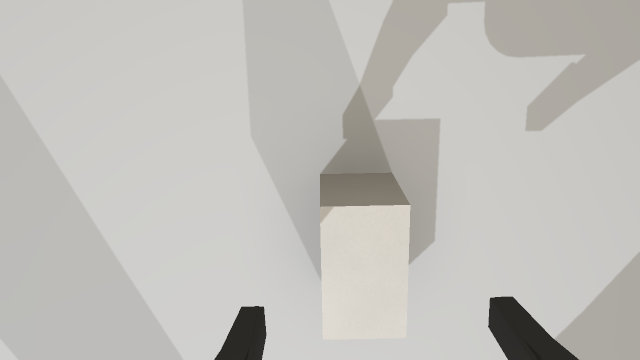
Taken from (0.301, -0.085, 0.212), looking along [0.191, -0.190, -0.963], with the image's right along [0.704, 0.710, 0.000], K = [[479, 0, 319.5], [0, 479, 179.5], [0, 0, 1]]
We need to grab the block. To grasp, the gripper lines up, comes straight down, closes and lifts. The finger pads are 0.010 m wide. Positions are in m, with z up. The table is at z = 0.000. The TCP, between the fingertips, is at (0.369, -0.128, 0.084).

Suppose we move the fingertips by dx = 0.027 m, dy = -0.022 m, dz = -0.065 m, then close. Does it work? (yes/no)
yes

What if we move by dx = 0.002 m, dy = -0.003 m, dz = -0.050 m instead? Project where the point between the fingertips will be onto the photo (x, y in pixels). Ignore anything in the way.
(360, 256)

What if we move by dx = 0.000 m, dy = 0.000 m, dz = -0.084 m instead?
(356, 219)

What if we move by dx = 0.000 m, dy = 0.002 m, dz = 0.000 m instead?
(380, 312)

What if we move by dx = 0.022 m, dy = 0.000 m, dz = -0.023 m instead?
(410, 319)

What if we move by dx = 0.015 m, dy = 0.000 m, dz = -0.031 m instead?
(394, 295)

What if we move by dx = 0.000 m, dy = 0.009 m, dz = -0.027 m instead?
(386, 259)
